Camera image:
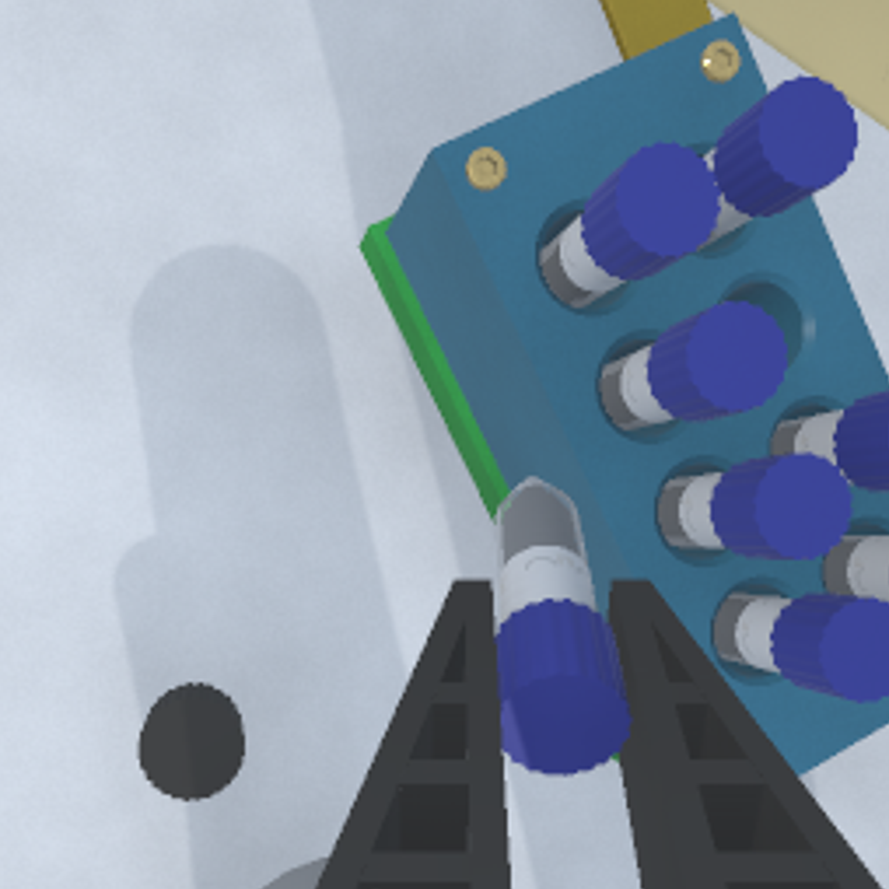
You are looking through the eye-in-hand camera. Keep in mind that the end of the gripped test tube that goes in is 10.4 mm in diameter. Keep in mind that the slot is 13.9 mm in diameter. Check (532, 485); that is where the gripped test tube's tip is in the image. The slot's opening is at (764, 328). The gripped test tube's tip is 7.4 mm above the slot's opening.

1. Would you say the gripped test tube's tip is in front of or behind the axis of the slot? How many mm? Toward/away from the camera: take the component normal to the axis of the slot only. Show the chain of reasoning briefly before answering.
Leading end at (532, 485), slot at (764, 328)
Gap along the axis ≈ 7.4 mm
Pushed straight in, it lands at (517, 487)
Its miss has a component of 281.4 px toward the viewer
Scale that way ≈ 6.67 px/mm
Offset = 281.4 / 6.67 = 42.2 mm
So: 42.2 mm in front
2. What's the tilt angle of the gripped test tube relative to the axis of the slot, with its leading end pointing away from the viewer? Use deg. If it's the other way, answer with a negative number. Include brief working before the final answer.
Leading end at (532, 485)
30 mm back along its center line: (549, 618)
If it were straight, that would be at (612, 472)
The difference has a component of 86.7 px toward the viewer
At about 8.97 px/mm, that's 86.7 / 8.97 = 9.7 mm
Its back end leans asin(9.7 / 30) = 19° that way, so its leading end points away from the viewer
So: +19
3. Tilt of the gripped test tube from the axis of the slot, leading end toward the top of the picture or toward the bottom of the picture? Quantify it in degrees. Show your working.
Leading end at (532, 485)
30 mm back along its center line: (549, 618)
If it were straight, that would be at (612, 472)
The difference has a component of 124.1 px toward the bottom of the picture
At about 9.29 px/mm, that's 124.1 / 9.29 = 13.4 mm
Its back end leans asin(13.4 / 30) = 27° that way, so its leading end points toward the top of the picture
So: 27° up
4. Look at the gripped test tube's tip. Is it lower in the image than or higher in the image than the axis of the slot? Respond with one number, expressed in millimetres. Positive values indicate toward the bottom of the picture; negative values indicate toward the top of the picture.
+11.3
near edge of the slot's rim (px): (722, 340)
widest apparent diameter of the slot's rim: 97 px
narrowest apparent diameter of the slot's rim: 87 px
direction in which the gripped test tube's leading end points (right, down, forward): [0.00, -0.57, 0.82]
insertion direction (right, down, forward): [-0.21, -0.05, 0.98]
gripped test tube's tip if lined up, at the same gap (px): (791, 318)
